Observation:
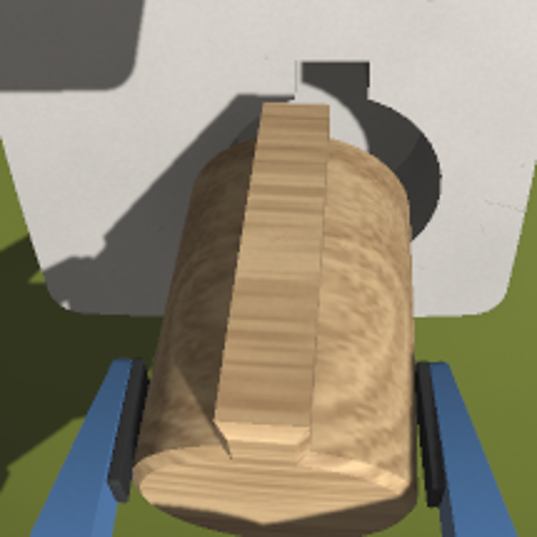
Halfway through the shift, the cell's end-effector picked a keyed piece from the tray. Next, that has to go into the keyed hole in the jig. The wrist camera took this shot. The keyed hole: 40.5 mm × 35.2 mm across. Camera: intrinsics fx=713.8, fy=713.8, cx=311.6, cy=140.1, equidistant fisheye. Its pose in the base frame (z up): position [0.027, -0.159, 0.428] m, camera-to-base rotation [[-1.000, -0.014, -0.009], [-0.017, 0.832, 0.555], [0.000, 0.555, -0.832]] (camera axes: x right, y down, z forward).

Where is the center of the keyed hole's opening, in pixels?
(330, 191)
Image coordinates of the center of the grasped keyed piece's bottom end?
(300, 208)
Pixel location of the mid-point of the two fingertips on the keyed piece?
(279, 373)
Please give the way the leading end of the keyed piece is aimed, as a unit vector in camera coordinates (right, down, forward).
[0.06, -0.68, 0.73]
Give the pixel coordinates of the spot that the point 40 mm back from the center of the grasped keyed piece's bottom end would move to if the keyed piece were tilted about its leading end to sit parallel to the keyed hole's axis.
(295, 431)
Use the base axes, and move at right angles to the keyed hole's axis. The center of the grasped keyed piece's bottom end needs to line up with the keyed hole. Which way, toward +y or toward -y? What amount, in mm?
+y, 0.1 mm
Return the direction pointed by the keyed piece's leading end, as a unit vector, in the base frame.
[-0.05, -0.17, -0.98]
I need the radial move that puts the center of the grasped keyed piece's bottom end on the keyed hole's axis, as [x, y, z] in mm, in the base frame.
[-4.8, 0.1, 0.0]
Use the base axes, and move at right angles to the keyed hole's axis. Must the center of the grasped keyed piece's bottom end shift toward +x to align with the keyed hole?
no
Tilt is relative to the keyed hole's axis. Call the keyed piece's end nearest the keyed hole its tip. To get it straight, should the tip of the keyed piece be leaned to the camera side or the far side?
Lean it 9.5° to the far side.
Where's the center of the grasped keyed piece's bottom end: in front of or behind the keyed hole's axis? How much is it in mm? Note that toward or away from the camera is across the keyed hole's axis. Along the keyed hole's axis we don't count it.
in front, 0.2 mm
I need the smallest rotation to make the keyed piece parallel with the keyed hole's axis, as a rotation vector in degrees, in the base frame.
[10, -3, 0]
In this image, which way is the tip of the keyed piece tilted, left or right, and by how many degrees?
Right, 3.4 degrees
